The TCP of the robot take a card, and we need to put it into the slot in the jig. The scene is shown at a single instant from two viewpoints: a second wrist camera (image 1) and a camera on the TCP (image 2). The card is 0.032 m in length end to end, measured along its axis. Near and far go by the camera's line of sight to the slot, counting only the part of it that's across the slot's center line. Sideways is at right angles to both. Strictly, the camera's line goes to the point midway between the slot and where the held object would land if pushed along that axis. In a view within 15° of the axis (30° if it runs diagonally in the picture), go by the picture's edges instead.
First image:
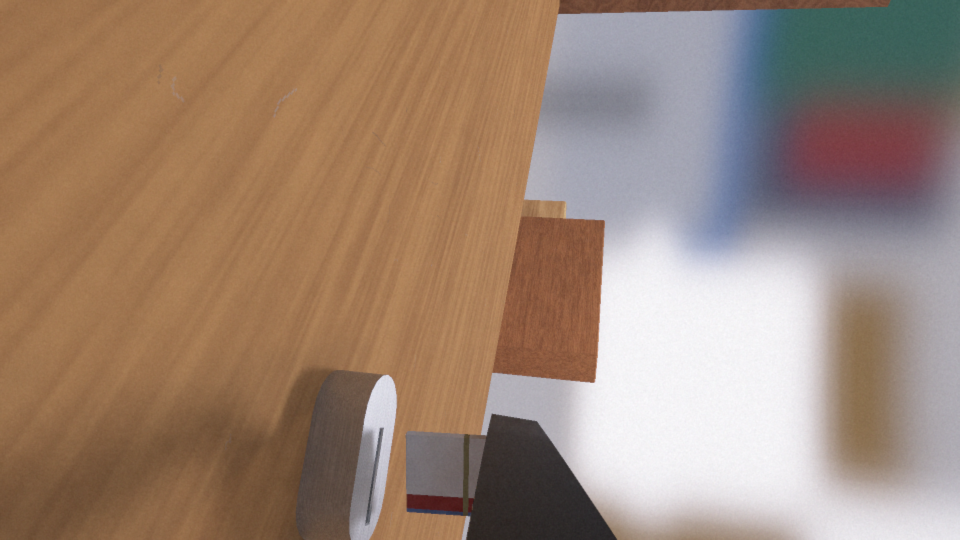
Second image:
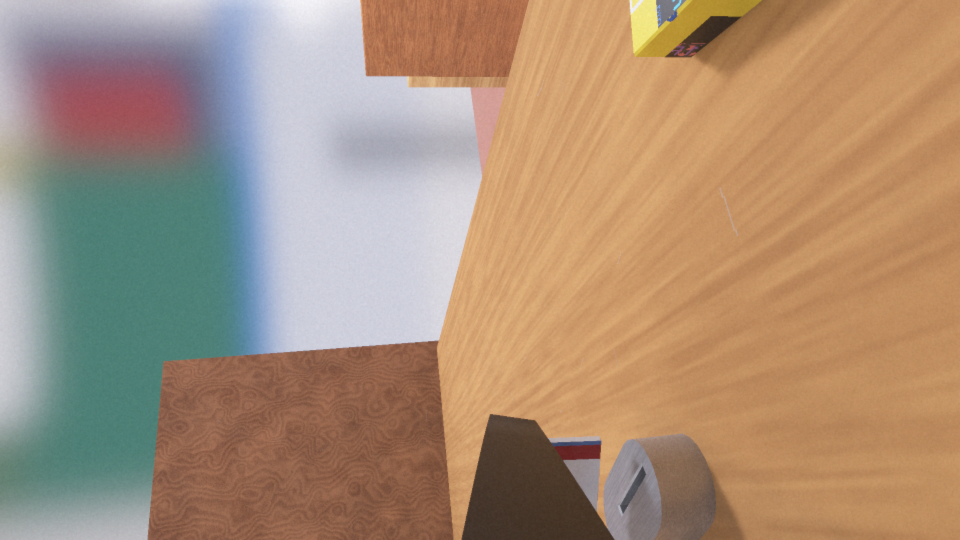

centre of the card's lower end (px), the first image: (406, 471)
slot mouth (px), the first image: (374, 475)
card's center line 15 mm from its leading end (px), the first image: (459, 475)
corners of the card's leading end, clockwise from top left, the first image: (407, 430), (407, 507), (406, 512), (405, 434)
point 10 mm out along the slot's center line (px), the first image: (409, 480)
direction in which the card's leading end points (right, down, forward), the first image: [-1.00, -0.03, 0.08]
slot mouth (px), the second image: (631, 490)
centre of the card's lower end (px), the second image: (598, 475)
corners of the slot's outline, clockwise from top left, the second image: (641, 464), (645, 474), (621, 514), (618, 505)
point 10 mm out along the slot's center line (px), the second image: (596, 495)
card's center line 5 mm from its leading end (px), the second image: (580, 476)
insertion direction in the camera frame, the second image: [0.98, -0.05, 0.17]
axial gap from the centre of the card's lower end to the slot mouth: 7 mm
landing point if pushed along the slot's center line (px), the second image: (622, 472)
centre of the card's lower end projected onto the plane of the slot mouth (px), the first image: (382, 468)
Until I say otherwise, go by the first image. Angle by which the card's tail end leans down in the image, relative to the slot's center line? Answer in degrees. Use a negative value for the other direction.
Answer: -4
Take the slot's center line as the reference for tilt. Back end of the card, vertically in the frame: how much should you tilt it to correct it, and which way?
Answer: 4°, down
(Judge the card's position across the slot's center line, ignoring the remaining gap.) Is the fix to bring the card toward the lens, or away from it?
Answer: Toward the lens, 6 mm.
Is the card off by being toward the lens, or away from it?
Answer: Away from the lens, 6 mm.
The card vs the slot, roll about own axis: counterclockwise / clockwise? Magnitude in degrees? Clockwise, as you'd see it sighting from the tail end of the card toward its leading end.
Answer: 27° counterclockwise
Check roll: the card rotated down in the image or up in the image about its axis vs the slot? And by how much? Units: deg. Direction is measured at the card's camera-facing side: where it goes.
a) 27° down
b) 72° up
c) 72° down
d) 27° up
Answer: a
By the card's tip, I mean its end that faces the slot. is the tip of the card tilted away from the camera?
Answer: no
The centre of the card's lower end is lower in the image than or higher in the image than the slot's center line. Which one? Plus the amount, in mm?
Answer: 2 mm higher
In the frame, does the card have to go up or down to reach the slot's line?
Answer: It has to go down in the frame.
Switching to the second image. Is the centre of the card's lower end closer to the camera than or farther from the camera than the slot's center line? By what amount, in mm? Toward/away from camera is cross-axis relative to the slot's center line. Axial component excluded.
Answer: 4 mm farther
